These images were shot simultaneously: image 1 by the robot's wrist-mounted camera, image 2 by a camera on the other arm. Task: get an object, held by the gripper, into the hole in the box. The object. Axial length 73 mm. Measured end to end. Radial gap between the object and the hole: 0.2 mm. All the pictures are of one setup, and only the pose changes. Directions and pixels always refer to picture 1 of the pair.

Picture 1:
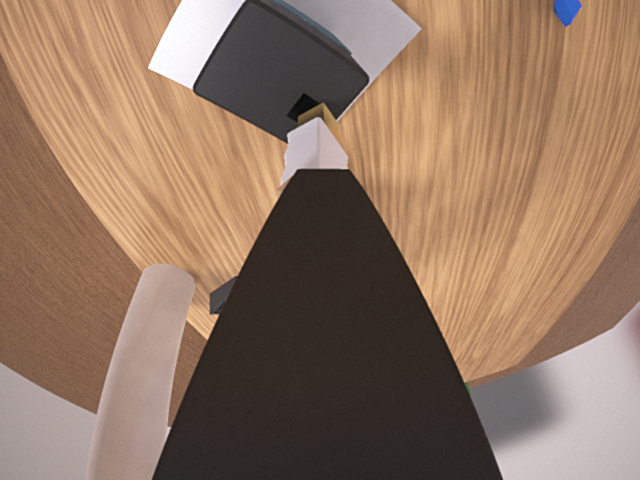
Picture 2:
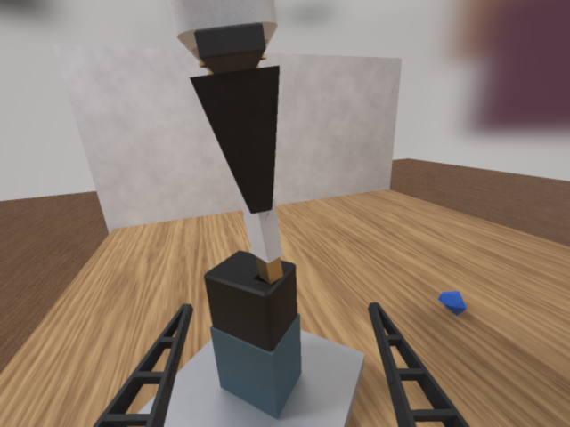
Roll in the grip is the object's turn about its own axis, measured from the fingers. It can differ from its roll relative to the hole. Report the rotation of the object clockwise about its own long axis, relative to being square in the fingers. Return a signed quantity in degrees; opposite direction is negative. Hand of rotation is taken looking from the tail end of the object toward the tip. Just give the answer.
-32
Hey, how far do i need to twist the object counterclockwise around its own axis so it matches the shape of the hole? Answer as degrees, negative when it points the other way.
+20
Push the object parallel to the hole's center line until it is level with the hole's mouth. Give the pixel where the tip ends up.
[318, 118]

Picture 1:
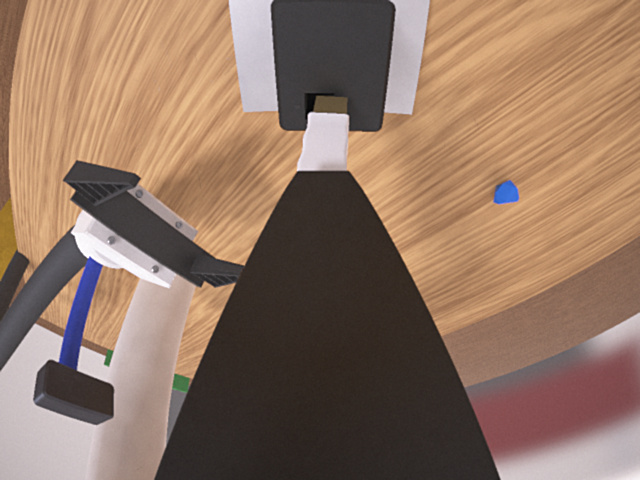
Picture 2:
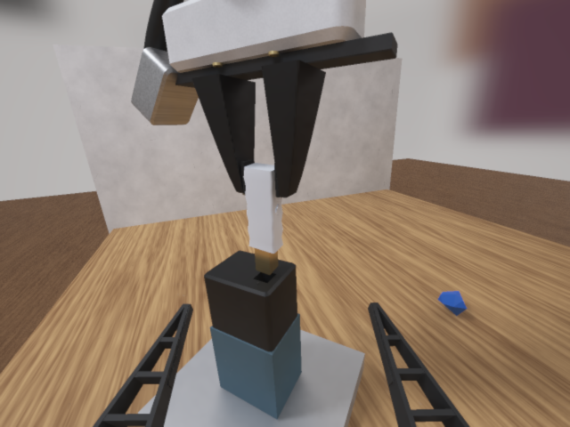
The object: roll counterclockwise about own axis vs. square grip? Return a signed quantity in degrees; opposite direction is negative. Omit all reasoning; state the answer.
0
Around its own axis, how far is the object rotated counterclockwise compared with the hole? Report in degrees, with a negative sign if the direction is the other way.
0
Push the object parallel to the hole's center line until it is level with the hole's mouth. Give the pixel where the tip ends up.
[331, 104]

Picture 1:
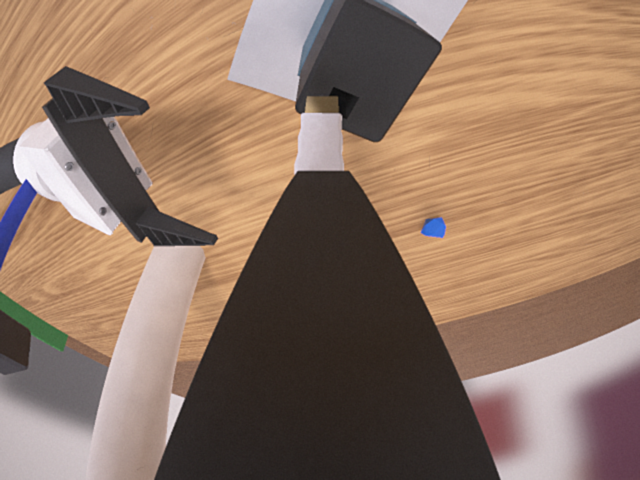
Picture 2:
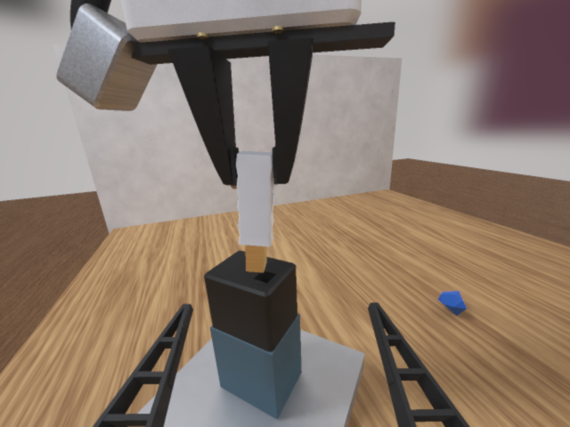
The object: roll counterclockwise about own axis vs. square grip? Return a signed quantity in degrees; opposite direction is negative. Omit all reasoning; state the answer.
0
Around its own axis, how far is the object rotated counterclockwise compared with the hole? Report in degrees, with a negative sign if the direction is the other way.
+23
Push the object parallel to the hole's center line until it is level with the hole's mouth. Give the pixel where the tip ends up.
[322, 96]

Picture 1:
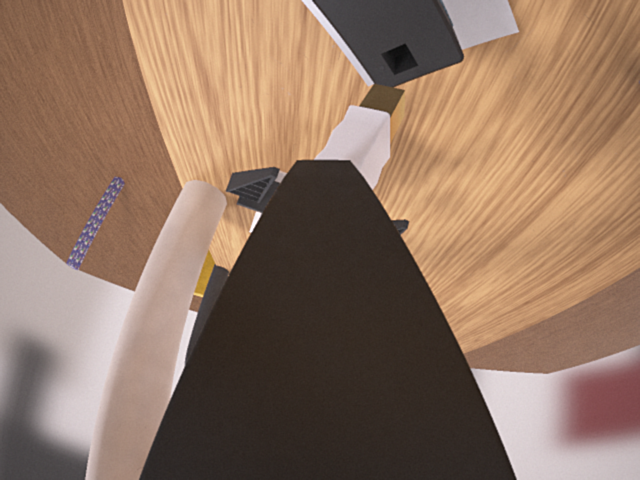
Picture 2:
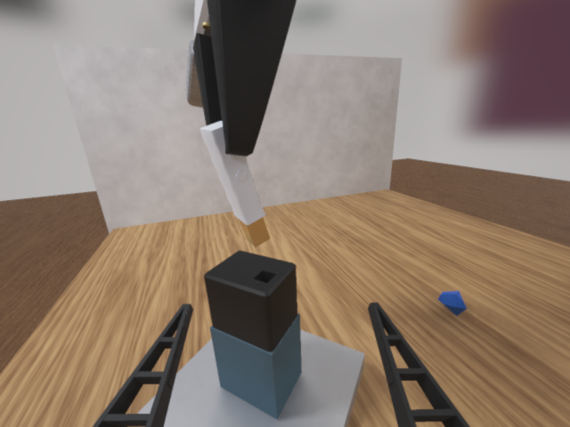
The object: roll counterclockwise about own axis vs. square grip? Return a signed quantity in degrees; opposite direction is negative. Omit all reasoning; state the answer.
+3
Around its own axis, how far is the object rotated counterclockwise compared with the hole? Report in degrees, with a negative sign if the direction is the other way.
-29
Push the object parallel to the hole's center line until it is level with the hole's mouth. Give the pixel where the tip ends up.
[392, 63]

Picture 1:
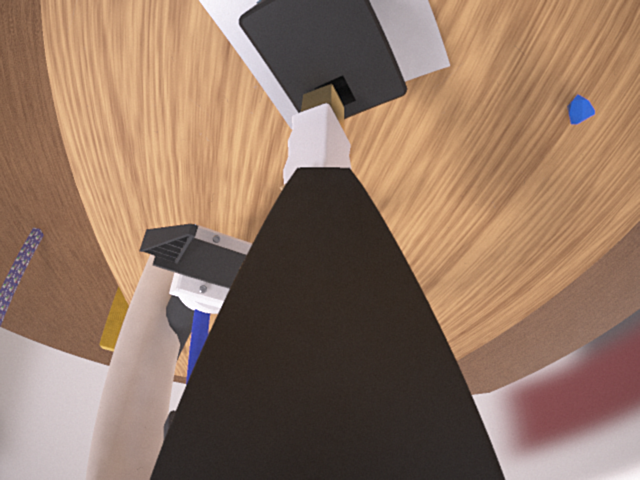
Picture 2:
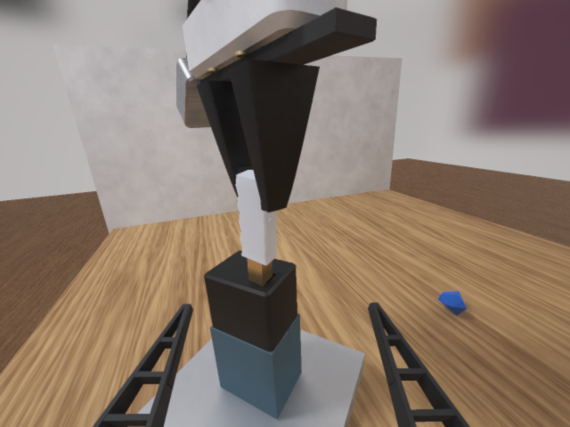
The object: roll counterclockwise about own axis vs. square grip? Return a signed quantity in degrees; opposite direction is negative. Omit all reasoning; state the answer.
+25
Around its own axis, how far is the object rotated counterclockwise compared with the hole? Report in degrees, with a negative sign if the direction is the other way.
-3
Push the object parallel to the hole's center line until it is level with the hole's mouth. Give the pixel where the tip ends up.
[323, 98]

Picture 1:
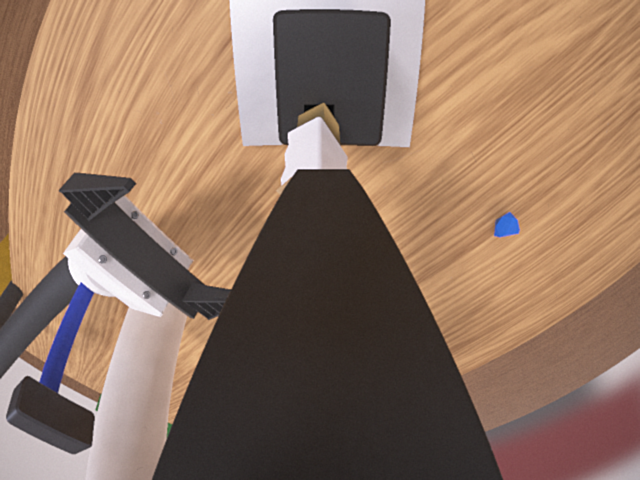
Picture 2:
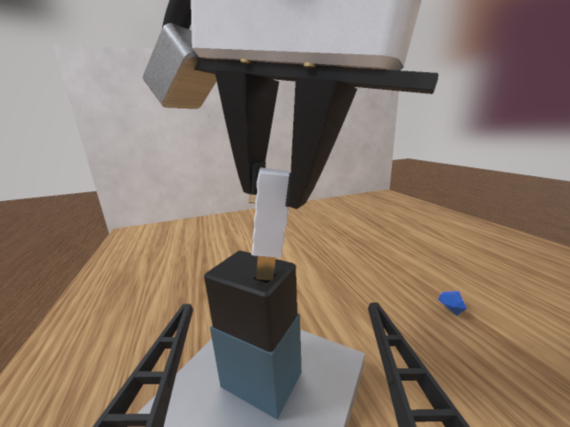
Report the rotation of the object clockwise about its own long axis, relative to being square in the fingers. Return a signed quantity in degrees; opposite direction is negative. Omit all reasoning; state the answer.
-31
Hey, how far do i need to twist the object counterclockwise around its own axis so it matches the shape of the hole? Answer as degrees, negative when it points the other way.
-31
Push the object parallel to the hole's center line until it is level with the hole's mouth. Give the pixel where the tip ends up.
[318, 118]
